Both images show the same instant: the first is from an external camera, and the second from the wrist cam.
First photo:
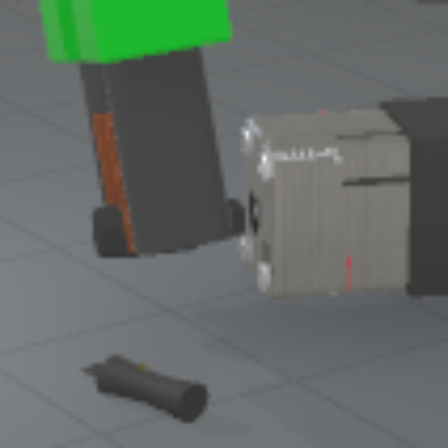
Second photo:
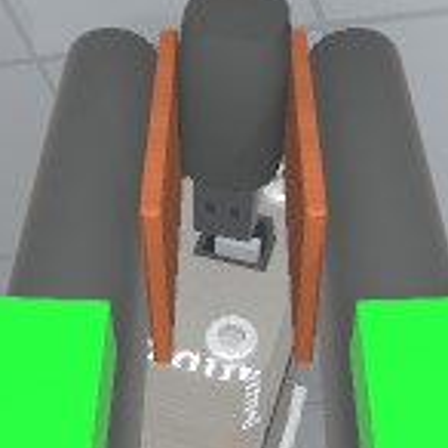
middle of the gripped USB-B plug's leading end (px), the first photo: (241, 217)
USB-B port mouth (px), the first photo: (254, 214)
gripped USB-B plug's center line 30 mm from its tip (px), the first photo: (119, 230)
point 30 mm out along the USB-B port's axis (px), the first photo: (132, 222)
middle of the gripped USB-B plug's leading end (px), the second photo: (228, 219)
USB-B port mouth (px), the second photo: (238, 236)
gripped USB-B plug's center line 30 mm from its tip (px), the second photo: (235, 49)
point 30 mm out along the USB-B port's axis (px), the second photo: (247, 80)
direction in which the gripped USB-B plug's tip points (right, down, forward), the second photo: [-0.03, 0.81, 0.59]
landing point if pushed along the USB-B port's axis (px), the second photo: (227, 234)
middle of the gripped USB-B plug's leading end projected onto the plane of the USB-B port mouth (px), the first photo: (255, 216)
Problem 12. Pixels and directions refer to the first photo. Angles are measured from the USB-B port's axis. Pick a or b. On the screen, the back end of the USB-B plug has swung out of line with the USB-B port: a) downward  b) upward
a
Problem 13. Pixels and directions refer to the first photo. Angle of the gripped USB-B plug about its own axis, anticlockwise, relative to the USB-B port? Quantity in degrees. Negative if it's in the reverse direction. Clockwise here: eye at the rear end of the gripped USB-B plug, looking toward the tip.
1
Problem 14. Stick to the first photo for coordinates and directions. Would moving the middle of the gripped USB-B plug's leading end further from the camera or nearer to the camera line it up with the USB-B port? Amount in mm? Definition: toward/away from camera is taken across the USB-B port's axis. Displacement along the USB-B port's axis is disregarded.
further, 1 mm
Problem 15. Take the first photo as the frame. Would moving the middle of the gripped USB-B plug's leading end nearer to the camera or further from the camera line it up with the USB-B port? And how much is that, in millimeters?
further, 1 mm
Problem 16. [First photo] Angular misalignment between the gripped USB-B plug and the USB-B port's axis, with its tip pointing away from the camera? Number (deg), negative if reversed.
0
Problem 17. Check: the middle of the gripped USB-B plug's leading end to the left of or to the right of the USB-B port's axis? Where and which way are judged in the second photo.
left
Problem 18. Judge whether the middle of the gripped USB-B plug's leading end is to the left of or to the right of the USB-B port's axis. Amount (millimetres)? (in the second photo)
left, 2 mm
